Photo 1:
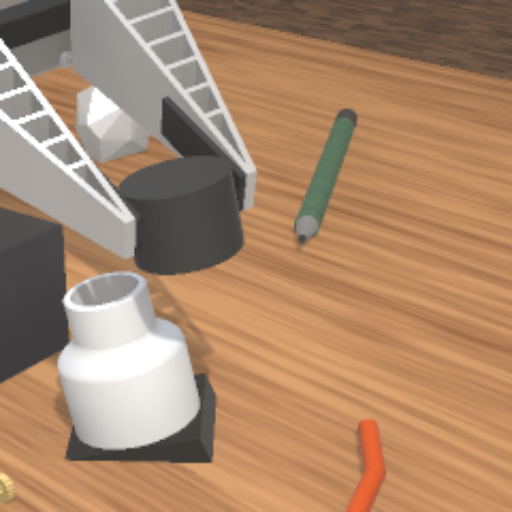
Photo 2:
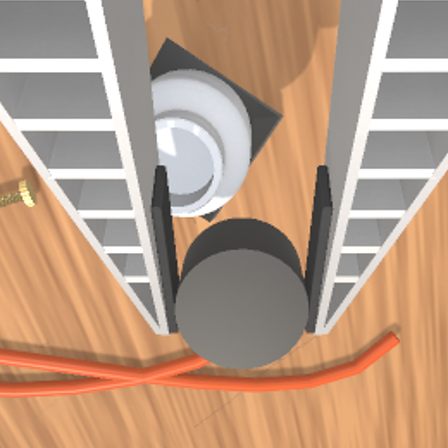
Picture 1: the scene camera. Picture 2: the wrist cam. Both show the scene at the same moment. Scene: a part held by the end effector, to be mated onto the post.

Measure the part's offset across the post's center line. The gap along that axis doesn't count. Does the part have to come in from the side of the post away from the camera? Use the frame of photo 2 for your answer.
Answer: Yes

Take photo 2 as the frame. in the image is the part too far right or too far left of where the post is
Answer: too far right

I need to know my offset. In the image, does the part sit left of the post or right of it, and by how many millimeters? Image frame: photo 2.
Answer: Right of it, 19.8 mm
